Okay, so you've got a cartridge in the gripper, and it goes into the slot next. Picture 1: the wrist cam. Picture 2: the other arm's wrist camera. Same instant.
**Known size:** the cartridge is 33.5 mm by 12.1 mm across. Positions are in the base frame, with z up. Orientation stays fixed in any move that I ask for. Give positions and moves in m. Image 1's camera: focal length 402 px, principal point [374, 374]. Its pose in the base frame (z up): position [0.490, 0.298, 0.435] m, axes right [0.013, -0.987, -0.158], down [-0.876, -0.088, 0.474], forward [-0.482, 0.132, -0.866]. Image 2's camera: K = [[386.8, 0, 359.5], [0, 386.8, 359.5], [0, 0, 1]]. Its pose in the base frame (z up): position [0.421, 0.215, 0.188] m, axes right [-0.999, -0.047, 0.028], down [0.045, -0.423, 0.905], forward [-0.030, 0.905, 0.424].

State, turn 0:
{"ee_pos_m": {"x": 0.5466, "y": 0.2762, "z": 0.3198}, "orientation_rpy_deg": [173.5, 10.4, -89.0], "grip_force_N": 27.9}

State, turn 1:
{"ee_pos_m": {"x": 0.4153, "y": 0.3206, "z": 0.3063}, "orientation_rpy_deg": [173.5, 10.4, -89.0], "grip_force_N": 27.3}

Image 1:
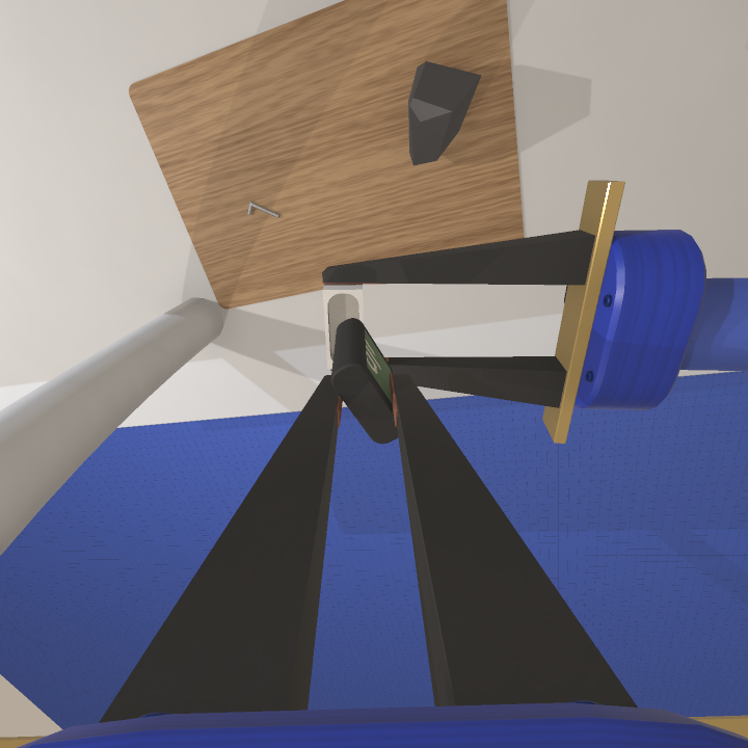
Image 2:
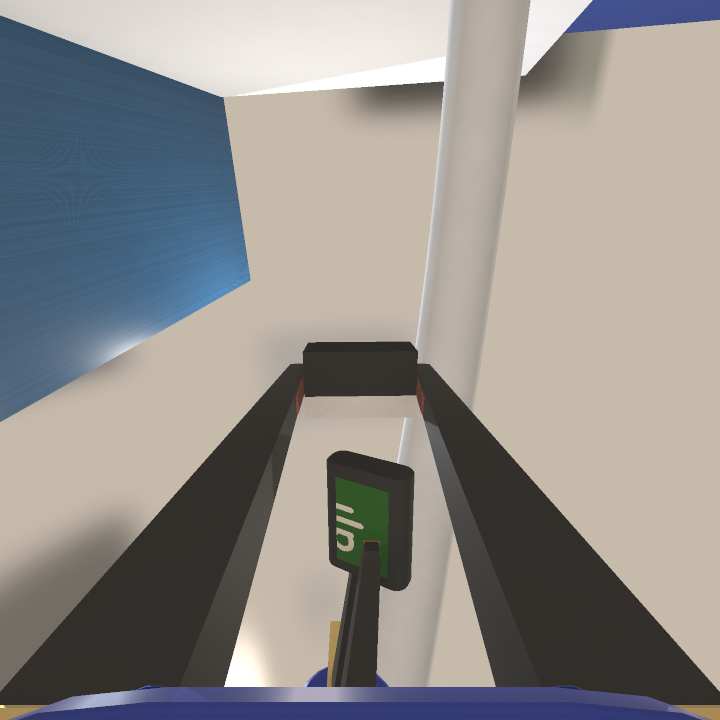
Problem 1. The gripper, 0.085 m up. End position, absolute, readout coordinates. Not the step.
{"x": 0.4153, "y": 0.3206, "z": 0.3913}

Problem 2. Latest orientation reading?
[173.5, 10.4, -89.0]

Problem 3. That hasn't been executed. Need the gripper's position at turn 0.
{"x": 0.5466, "y": 0.2762, "z": 0.3198}
